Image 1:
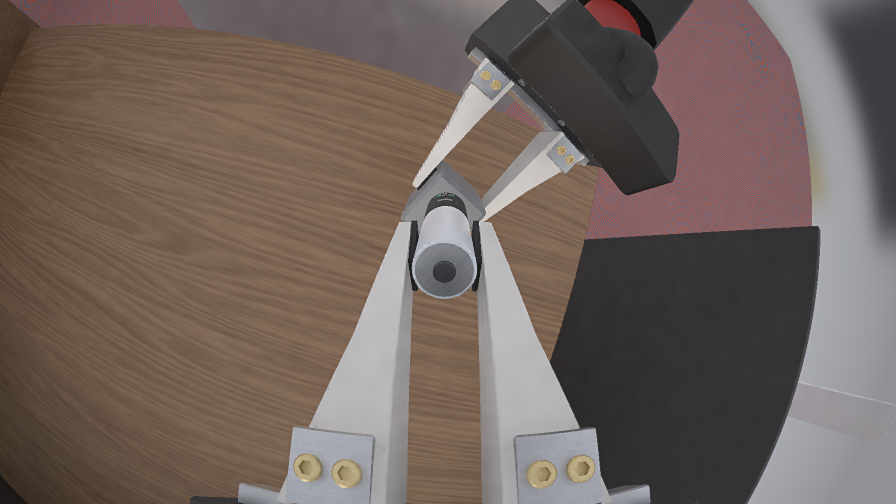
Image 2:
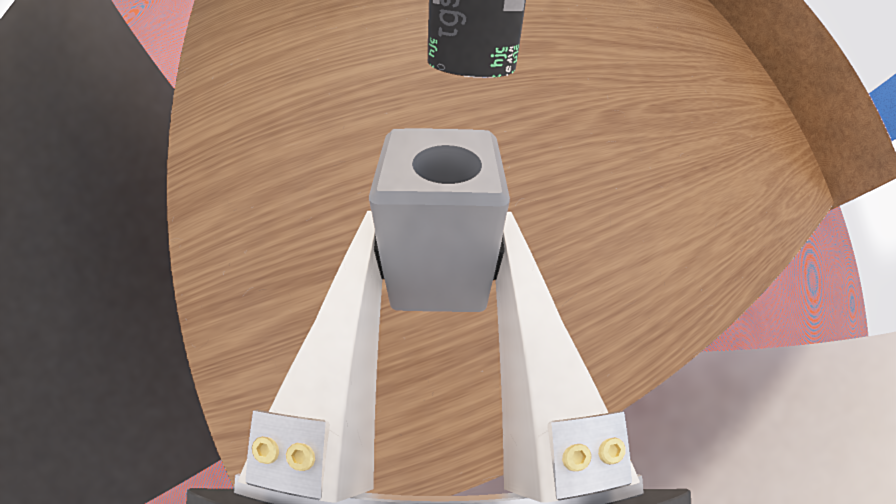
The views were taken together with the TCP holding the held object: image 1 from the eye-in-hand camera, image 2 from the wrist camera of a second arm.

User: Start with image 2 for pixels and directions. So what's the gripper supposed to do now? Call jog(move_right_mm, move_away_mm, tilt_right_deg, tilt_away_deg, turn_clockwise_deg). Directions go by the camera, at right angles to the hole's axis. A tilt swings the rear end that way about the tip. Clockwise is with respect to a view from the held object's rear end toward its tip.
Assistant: jog(-4.6, 5.5, -1, 1, 0)
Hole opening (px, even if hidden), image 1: (445, 209)
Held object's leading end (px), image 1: (446, 211)
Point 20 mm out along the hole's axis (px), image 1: (445, 220)
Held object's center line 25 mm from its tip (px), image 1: (445, 227)
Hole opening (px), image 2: (447, 162)
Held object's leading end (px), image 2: (471, 64)
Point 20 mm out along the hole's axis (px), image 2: (449, 94)
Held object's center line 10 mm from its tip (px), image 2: (475, 18)
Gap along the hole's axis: 29.7 mm
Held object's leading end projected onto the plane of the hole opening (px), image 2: (464, 175)
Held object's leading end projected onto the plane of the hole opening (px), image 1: (446, 196)
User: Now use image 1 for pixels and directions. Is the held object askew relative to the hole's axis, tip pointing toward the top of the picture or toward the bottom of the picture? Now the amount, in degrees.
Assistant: 1 degree down
